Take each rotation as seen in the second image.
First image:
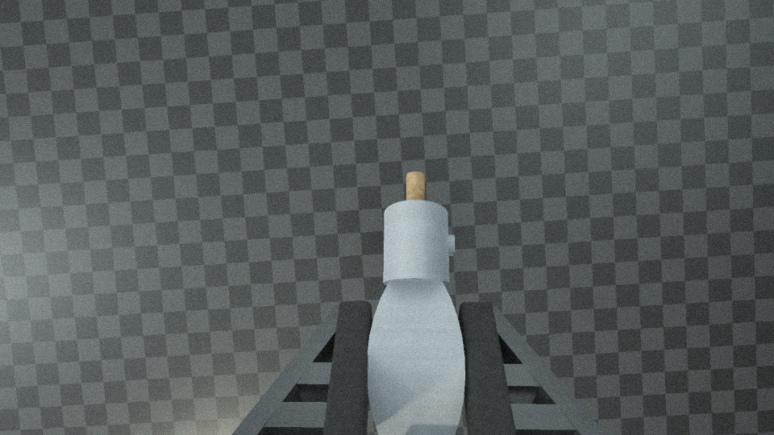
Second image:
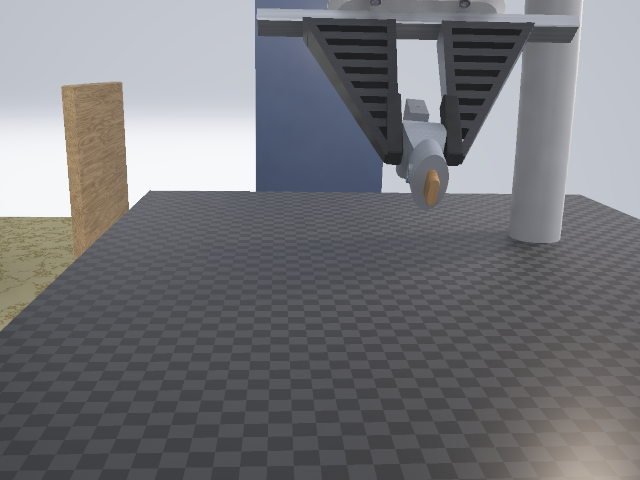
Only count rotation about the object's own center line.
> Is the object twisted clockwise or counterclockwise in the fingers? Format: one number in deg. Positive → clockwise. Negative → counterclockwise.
4
